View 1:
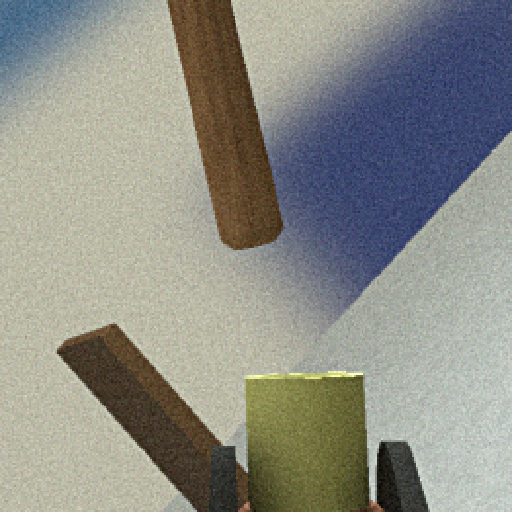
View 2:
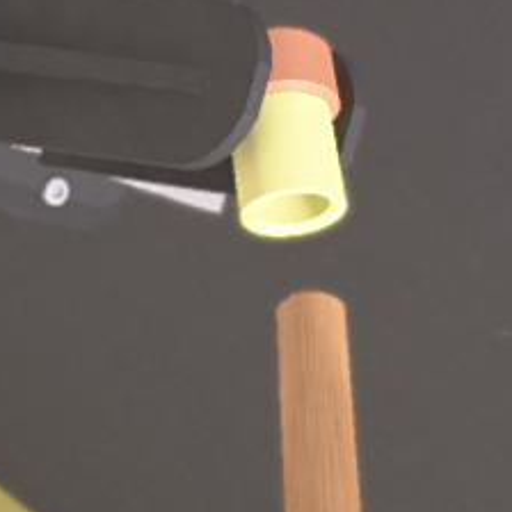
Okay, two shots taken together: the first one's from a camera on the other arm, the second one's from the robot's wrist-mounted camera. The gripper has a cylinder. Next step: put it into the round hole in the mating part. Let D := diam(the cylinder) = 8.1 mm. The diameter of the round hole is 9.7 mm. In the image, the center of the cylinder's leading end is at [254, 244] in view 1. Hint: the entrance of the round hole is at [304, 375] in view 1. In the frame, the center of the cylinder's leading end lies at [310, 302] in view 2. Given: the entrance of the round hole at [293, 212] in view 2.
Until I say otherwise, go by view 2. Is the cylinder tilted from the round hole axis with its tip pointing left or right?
Right

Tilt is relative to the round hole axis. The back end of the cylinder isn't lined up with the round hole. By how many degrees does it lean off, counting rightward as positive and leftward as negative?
-5°
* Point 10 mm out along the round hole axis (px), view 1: [300, 287]
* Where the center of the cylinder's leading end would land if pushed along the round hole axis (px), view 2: [292, 188]
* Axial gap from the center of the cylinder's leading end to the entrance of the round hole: 16 mm
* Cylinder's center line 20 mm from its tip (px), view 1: [219, 91]
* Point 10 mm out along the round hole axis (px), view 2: [304, 282]
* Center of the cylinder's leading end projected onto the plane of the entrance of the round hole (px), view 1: [259, 375]

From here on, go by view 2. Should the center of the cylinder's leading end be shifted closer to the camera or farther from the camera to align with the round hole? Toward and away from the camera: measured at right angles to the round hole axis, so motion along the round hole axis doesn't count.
Farther

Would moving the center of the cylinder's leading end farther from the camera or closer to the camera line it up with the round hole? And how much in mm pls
7 mm farther

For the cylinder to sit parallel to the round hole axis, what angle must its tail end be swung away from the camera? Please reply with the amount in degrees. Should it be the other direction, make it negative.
+11

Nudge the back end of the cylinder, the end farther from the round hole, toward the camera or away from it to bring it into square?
Away from it

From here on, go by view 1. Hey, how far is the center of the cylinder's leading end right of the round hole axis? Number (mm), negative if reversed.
-5
